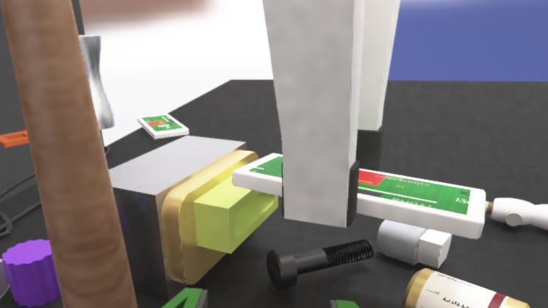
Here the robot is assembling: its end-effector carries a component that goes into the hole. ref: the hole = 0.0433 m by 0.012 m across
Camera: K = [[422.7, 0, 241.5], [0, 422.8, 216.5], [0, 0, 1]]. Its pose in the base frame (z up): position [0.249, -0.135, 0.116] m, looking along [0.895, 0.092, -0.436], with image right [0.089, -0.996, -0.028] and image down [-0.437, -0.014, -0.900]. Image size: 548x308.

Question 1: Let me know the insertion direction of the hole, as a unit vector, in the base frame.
[0.37, 0.93, 0.00]

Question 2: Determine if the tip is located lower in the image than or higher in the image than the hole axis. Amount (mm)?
higher, 17.0 mm

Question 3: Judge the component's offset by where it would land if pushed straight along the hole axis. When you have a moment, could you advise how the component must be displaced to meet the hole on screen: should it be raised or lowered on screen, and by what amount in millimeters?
Lowered, 17.0 mm

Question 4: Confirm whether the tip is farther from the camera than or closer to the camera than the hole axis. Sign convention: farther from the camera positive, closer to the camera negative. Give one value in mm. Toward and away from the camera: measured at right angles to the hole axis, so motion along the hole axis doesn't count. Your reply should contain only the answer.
-13.3

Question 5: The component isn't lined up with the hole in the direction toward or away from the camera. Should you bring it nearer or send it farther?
Farther

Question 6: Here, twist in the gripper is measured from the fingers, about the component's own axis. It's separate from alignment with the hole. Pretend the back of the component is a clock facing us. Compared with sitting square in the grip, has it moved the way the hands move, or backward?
It has moved the way the hands move, 5°.

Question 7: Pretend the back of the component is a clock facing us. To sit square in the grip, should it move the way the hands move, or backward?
It should move backward, 5°.

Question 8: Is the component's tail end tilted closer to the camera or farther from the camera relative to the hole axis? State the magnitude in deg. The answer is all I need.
closer, 1°

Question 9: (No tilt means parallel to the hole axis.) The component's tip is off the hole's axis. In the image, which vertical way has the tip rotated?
Up

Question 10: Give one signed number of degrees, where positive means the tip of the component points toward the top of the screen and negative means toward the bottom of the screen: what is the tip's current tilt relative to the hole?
3

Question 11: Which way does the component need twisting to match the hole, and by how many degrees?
Counterclockwise, 5°

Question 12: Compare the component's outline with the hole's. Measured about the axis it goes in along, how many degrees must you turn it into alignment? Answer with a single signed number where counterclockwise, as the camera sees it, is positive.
+5 degrees

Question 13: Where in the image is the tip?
[252, 168]

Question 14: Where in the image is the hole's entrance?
[256, 207]

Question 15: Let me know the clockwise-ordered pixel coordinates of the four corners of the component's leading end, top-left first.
[232, 172], [270, 155], [270, 164], [231, 183]

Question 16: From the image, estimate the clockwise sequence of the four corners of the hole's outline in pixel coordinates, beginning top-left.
[234, 214], [275, 179], [274, 202], [235, 239]

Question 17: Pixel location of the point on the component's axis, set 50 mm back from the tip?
[369, 190]

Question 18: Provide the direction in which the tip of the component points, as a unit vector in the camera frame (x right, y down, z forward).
[-0.87, -0.22, 0.43]

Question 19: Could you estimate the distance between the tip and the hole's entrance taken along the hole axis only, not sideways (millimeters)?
0.9 mm

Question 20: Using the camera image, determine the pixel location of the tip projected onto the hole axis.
[258, 207]

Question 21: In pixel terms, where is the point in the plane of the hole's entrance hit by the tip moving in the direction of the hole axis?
[250, 167]

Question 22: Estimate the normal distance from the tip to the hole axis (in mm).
21.6 mm
